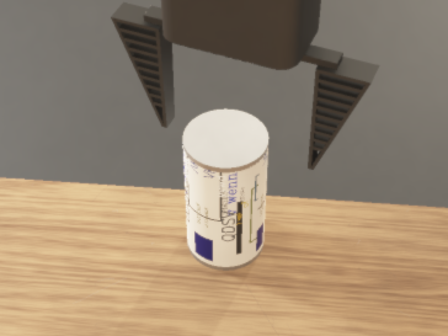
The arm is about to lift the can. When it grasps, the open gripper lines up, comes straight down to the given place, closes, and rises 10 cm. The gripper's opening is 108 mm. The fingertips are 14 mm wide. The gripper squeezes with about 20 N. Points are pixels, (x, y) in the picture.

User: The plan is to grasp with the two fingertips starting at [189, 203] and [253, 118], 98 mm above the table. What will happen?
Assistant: It's held firmly, and lifts cleanly.
